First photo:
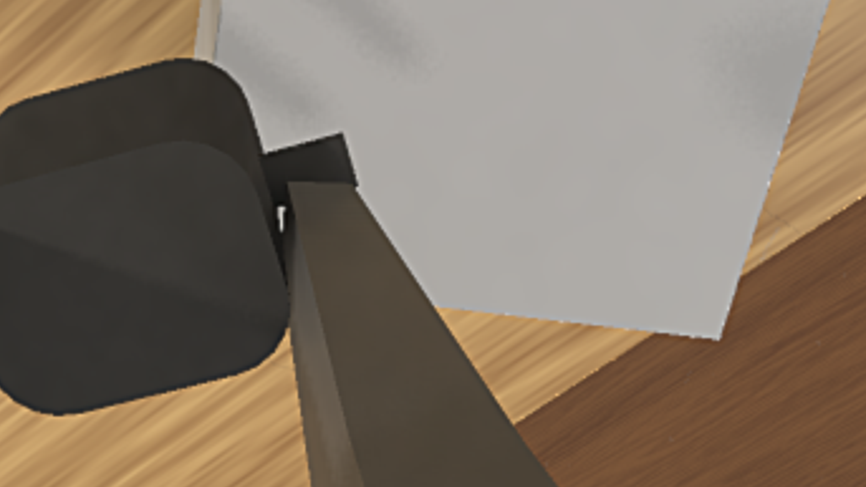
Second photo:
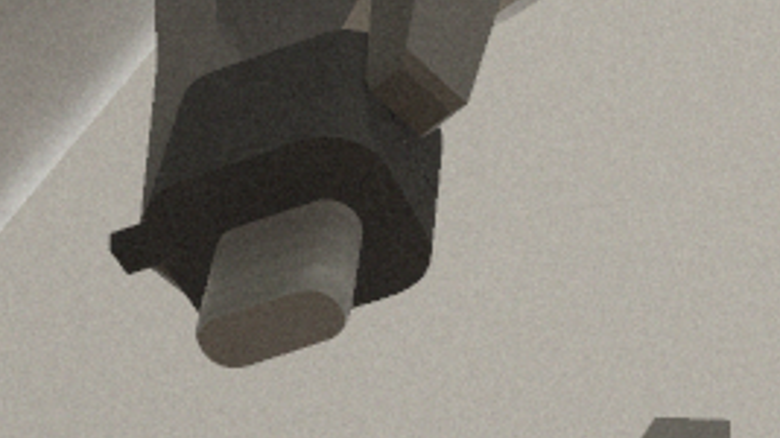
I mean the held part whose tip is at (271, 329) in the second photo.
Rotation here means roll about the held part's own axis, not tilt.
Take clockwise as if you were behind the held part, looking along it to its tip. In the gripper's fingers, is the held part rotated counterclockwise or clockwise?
counterclockwise

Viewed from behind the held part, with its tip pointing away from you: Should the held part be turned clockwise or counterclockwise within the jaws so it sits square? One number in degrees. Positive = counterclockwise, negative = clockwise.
-19

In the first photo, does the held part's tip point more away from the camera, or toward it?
away

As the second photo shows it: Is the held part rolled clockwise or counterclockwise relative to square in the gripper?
clockwise

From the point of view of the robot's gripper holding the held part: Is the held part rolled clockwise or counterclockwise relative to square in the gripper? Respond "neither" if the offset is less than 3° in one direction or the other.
counterclockwise
